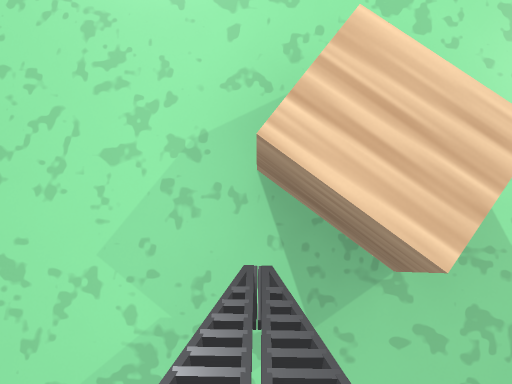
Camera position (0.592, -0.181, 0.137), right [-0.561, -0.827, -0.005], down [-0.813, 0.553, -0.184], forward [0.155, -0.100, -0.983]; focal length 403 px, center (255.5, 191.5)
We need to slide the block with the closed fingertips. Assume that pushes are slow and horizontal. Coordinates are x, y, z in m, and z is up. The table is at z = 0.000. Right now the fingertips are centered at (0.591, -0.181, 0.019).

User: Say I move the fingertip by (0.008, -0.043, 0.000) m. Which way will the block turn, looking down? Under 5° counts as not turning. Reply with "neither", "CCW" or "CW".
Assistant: neither
